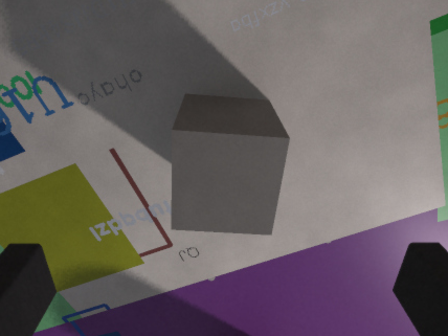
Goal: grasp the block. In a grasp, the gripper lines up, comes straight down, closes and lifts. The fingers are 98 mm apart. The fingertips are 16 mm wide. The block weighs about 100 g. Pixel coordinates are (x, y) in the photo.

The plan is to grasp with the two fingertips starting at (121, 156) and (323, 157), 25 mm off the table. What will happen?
It's held firmly, and lifts cleanly.
